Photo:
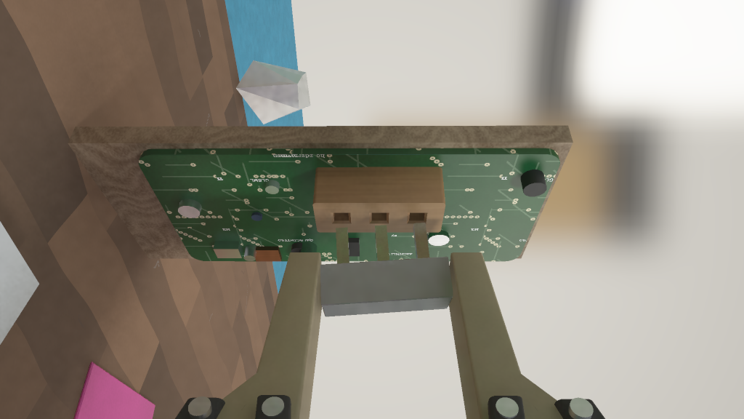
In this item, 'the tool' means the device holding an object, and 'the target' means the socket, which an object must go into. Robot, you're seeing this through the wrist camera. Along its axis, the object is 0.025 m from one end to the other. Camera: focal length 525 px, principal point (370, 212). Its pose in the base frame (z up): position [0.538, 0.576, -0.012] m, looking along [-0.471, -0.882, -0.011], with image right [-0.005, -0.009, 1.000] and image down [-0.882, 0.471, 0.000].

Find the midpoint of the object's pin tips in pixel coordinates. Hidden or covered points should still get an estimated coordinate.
(380, 227)
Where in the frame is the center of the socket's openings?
(379, 218)
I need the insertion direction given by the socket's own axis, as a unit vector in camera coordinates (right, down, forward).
[0.01, -0.82, 0.57]
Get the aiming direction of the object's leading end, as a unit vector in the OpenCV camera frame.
[-0.07, -0.90, 0.43]
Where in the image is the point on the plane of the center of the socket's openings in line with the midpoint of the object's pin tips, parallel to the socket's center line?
(380, 216)
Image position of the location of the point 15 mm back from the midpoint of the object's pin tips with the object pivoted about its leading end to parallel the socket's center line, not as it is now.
(380, 270)
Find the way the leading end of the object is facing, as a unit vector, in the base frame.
[0.59, -0.80, -0.07]
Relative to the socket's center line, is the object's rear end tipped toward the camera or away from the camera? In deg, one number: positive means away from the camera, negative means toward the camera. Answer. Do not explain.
+10
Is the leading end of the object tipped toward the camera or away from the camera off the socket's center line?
Toward
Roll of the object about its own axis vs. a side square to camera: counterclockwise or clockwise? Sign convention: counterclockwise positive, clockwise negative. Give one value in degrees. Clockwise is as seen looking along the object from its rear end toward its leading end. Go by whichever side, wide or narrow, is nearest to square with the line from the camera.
-3
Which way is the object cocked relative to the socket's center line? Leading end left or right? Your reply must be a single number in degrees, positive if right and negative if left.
-4
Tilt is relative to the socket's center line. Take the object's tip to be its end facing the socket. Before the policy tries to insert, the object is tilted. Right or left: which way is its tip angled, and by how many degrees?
Left, 4 degrees
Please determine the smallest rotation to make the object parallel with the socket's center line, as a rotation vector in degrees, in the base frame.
[-4, -2, -10]
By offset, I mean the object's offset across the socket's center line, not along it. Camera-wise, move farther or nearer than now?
Farther
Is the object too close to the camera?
Yes.
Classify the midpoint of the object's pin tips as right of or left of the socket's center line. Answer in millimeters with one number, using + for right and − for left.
+0.5
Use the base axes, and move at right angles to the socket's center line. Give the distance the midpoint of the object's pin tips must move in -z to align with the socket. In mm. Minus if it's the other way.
+0.5
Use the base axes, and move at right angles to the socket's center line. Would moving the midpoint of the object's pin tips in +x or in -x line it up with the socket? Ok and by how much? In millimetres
0.8 mm -x
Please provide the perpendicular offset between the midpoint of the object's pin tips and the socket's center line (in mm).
1.0
